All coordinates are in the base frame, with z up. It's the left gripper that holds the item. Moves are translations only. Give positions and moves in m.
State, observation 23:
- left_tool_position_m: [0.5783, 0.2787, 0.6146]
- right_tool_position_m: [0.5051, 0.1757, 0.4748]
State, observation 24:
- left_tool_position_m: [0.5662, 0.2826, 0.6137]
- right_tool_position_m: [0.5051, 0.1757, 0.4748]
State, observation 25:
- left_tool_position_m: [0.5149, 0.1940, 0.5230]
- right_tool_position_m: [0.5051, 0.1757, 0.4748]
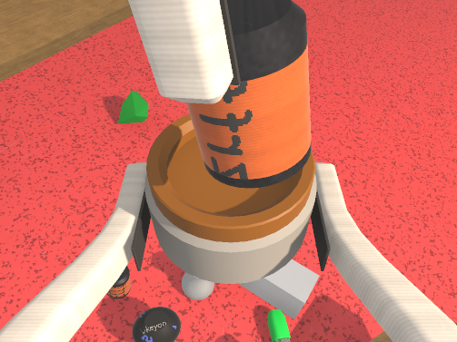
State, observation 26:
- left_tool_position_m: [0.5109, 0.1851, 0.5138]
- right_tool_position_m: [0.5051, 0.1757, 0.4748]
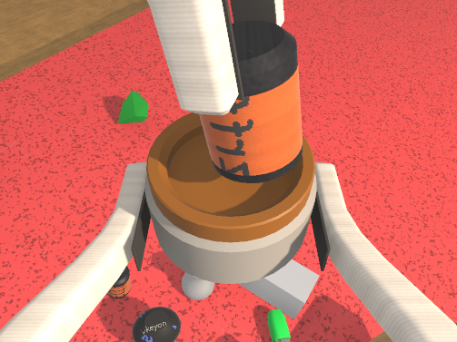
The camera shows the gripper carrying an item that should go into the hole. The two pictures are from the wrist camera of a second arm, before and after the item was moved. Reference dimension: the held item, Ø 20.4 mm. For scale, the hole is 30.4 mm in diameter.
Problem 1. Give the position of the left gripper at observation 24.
[0.5662, 0.2826, 0.6137]
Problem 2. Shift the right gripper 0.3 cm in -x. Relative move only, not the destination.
[-0.0030, 0.0000, 0.0000]
